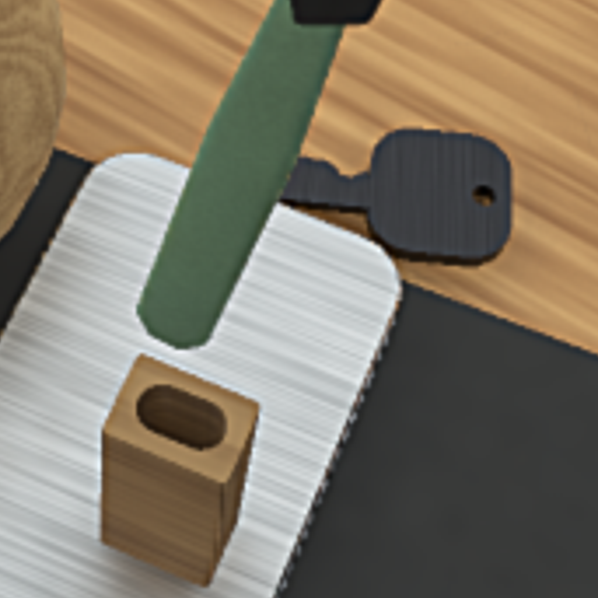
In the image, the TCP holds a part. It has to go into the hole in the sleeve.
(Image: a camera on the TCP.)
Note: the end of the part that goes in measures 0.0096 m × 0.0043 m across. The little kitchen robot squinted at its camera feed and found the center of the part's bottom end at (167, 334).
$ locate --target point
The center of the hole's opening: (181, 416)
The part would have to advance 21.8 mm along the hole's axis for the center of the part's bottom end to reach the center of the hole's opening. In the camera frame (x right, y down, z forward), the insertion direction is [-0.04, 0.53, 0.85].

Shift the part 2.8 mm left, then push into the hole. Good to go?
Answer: Not yet. That move goes the wrong way. Swing the part's upper end 8° left, pivoting on its lower end. Shift the part 2.8 mm right. Then slide it straight in.
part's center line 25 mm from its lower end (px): (210, 239)
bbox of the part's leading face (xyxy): [145, 318, 190, 350]
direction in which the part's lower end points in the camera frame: [-0.18, 0.51, 0.84]
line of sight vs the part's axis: 27°
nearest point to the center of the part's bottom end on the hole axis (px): (190, 343)
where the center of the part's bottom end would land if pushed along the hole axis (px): (161, 408)
